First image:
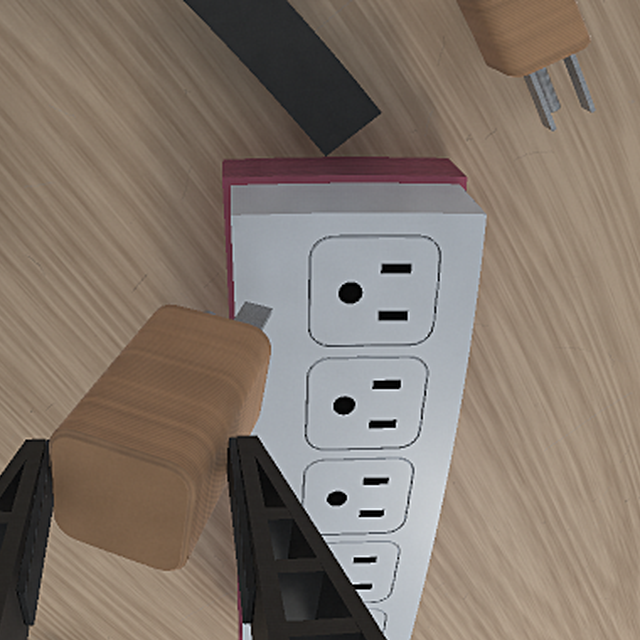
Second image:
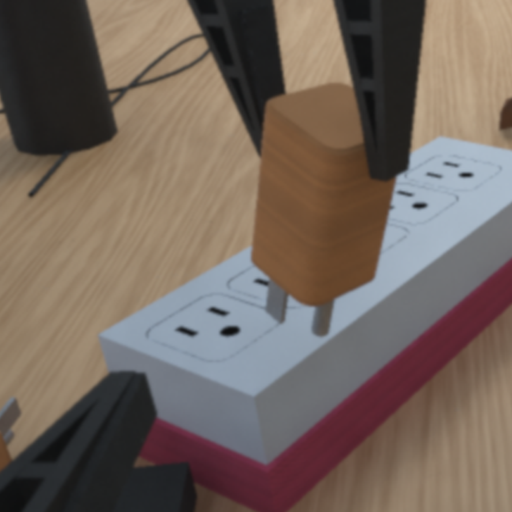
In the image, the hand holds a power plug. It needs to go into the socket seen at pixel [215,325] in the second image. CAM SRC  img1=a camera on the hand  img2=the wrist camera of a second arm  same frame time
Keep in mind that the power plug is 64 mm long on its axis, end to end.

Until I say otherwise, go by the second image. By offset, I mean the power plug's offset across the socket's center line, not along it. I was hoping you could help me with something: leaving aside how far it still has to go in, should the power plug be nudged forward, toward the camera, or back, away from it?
back
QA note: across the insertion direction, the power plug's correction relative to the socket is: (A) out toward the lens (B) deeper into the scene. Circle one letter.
B
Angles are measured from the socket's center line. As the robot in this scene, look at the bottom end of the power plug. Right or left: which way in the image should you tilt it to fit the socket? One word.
right
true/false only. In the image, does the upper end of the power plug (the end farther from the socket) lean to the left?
false
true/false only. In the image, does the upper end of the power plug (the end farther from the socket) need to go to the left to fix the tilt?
true
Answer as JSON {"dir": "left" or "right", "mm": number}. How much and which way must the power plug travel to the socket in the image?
{"dir": "left", "mm": 24.6}
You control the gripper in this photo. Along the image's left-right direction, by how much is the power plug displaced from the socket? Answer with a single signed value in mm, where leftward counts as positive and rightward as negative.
-24.6 mm
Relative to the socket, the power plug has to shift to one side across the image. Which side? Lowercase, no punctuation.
left
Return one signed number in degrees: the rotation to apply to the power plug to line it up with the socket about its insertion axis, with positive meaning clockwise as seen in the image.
-9.1
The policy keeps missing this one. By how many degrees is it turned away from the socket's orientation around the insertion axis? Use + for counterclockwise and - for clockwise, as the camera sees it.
-9.1°
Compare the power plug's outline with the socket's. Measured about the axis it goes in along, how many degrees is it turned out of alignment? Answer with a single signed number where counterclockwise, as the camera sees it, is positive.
-9.1 degrees
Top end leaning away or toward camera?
toward
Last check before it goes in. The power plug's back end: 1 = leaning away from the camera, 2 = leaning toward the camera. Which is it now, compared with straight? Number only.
2
